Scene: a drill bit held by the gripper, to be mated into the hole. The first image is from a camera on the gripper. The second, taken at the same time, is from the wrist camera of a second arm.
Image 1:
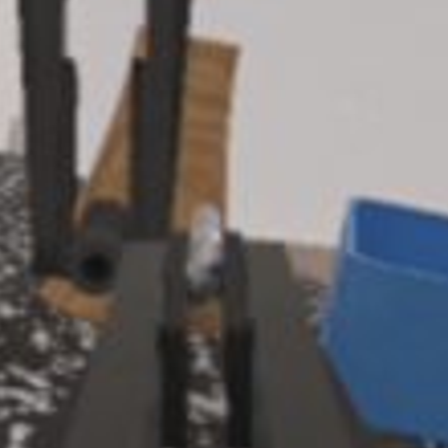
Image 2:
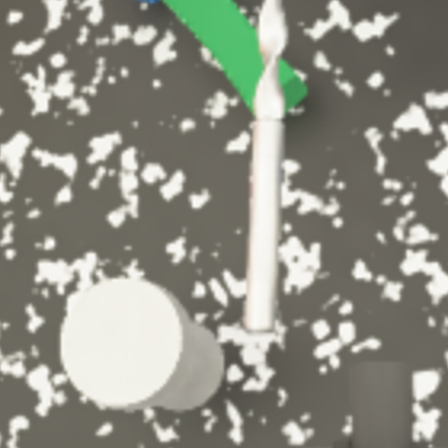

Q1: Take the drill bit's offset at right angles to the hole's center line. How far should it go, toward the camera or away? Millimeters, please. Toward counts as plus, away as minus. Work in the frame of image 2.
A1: -7.7 mm
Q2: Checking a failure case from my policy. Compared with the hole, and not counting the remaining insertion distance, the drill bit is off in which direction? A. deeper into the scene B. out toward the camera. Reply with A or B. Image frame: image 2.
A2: B
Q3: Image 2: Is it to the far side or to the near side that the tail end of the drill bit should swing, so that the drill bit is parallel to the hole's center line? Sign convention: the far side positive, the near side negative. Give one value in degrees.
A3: +3
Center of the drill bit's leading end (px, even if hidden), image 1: (205, 218)
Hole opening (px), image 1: (96, 268)
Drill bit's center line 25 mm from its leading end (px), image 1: (205, 241)
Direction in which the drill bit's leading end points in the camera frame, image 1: [0.03, -0.11, 0.99]
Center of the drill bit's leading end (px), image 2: (259, 332)
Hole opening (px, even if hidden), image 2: (382, 366)
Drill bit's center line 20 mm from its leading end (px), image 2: (266, 189)
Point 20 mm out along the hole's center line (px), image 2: (382, 232)
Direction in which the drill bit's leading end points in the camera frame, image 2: [-0.04, 1.00, -0.05]
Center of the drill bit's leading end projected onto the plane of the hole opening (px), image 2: (259, 355)
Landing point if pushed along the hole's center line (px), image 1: (205, 215)
